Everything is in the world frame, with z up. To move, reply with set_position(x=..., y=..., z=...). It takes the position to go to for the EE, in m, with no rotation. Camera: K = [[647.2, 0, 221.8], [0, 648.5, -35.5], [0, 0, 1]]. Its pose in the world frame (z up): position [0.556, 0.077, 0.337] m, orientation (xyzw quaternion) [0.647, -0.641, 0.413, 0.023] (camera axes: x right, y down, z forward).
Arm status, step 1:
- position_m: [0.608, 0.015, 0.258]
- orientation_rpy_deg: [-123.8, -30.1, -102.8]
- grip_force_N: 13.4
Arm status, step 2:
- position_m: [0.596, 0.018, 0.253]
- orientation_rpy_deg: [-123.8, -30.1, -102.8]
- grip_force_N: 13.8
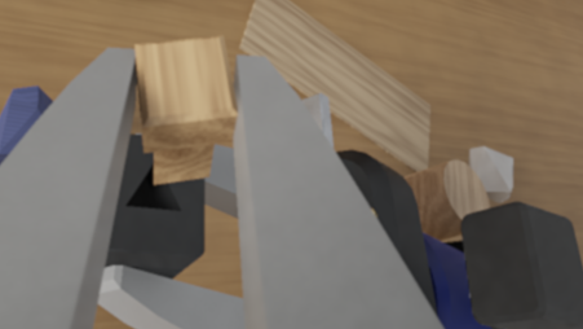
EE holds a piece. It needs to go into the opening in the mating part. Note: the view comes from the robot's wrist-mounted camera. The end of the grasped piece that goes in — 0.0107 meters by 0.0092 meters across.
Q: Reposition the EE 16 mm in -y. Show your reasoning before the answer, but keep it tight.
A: Now at [0.596, 0.018, 0.253]
Move by [0.000, -0.016, 0.000]
x: 0.596 + 0.000 = 0.596
y: 0.018 - 0.016 = 0.002
z: 0.253 + 0.000 = 0.253
Final answer: set_position(x=0.596, y=0.002, z=0.253)
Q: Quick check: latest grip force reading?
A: 13.8 N
